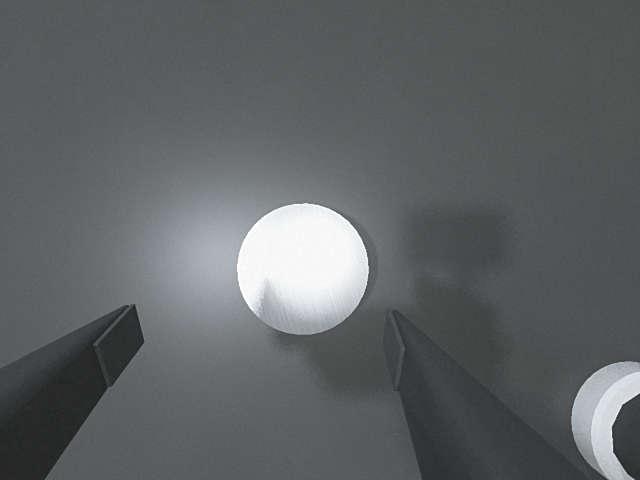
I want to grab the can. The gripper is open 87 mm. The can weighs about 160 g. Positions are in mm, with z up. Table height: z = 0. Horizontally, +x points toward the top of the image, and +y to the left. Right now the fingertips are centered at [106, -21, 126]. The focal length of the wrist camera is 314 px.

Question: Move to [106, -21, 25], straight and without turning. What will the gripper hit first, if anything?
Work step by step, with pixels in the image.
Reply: Path of the gripper's tip: [263, 325] to [288, 289]
Height above the table: 126 mm to 25 mm
After 88 mm, a finger hits the can at [354, 304].
Answer: The can

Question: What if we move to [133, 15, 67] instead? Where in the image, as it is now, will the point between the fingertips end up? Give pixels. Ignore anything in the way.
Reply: [214, 250]

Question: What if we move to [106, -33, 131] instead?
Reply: [295, 328]

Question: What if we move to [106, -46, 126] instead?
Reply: [333, 325]

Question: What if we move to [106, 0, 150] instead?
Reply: [173, 346]
